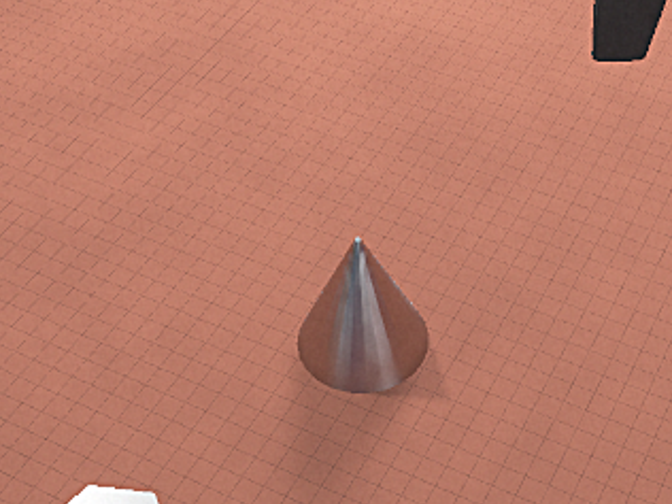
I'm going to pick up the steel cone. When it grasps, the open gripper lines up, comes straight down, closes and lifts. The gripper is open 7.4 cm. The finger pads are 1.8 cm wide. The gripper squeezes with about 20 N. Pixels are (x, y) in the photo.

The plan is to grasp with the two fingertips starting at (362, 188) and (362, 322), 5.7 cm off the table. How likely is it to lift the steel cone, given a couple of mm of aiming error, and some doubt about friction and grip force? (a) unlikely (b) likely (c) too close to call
c
